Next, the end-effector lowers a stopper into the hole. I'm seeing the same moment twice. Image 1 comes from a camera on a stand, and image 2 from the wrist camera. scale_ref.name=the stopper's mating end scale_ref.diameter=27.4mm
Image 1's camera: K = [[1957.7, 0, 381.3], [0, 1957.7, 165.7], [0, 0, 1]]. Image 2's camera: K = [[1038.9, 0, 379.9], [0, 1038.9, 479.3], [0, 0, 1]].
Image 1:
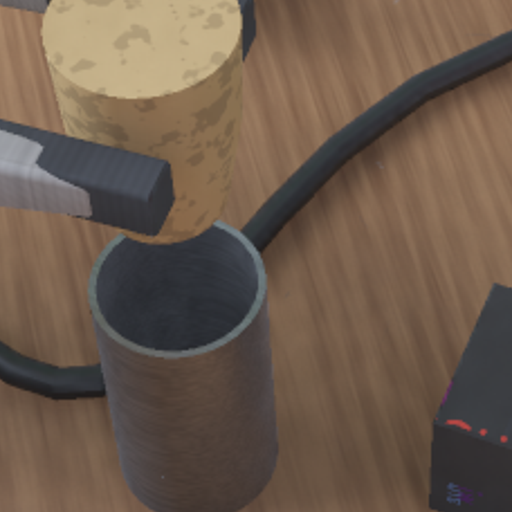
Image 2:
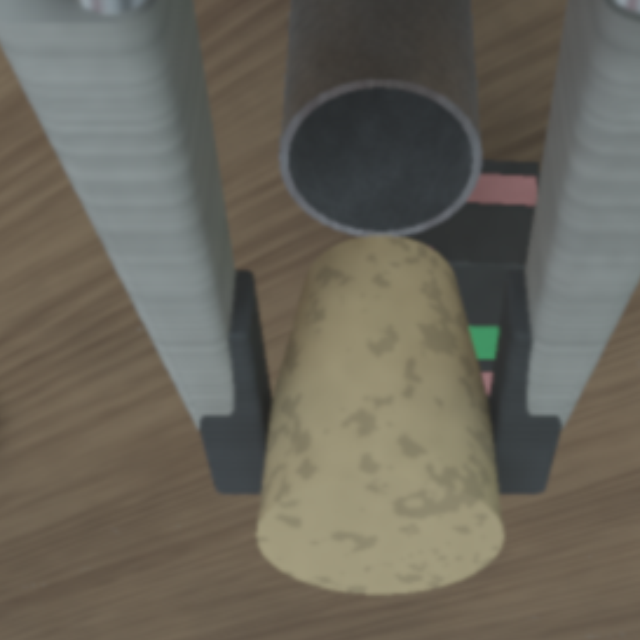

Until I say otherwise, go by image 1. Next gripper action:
It's lined up and straight, so guide it straight in.
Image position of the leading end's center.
(164, 192)
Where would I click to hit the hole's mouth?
(177, 283)
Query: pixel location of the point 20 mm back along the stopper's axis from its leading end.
(153, 110)
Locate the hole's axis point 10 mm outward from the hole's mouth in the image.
(172, 248)
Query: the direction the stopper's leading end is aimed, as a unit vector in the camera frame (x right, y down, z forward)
[0.00, 0.64, 0.77]
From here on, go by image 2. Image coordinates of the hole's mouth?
(380, 164)
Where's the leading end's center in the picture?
(380, 290)
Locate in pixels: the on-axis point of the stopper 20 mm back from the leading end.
(380, 408)
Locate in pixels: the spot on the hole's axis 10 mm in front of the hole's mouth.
(380, 212)
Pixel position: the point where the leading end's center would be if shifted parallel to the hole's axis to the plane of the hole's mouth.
(380, 164)
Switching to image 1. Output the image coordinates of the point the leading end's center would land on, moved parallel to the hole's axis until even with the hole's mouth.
(176, 283)
